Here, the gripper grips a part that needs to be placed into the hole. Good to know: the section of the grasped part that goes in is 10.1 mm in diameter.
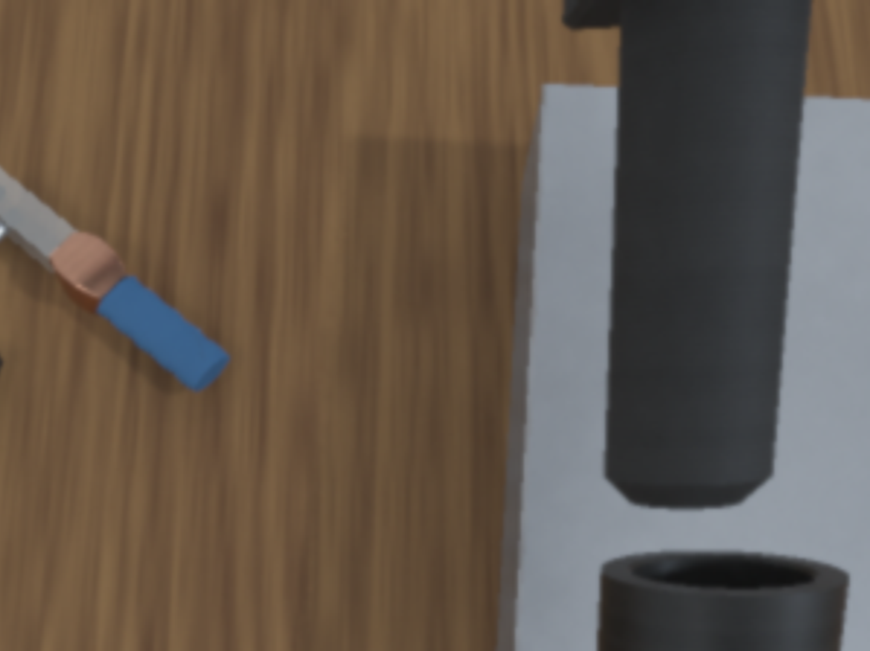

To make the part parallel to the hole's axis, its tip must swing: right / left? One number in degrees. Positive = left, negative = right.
0.8
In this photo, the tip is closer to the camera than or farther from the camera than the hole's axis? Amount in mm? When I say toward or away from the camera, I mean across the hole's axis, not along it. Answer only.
4 mm closer
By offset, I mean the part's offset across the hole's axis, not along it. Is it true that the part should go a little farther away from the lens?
Yes
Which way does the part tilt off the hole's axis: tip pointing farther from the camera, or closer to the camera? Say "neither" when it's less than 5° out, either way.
neither
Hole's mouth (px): [721, 570]
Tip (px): [685, 501]
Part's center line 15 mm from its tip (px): [699, 247]
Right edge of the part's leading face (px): [742, 501]
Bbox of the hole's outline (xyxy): [632, 555, 815, 588]
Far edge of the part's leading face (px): [686, 494]
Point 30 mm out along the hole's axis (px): [763, 70]
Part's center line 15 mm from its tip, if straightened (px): [703, 247]
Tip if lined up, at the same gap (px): [727, 494]
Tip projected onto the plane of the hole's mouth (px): [679, 580]
